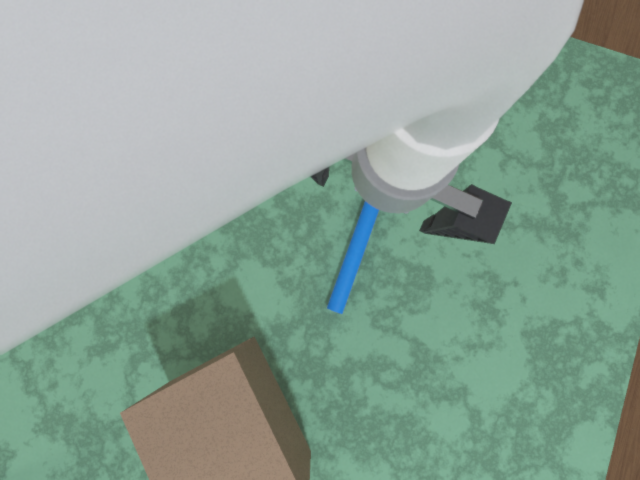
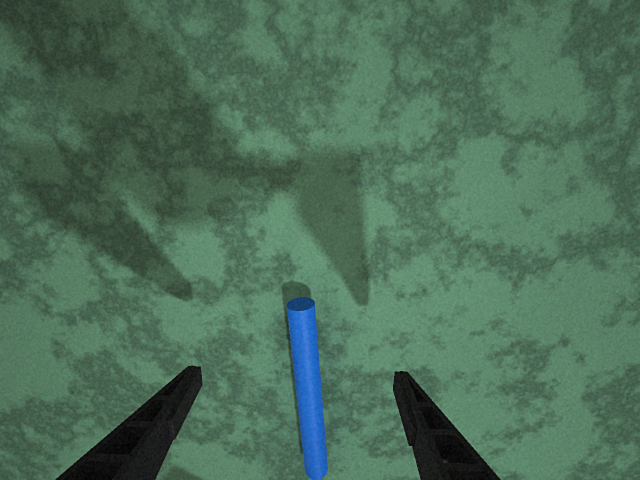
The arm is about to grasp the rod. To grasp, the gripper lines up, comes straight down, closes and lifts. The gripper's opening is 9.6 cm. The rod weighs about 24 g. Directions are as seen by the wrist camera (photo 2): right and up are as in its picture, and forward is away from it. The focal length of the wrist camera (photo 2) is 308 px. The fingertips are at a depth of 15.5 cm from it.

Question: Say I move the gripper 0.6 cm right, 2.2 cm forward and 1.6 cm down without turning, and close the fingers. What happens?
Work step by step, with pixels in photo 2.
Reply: Open fingertips: (226, 386) and (394, 391)
Their height above the table: 2.4 cm
Way in: clear.
Between the pads: nothing. They close 0.7 cm short of it.
Answer: The fingers miss it, and close on air.

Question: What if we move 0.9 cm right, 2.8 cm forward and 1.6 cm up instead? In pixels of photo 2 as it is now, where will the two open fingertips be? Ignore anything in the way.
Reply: (234, 326) and (396, 331)

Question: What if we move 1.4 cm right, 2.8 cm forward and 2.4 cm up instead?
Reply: (244, 314) and (406, 319)
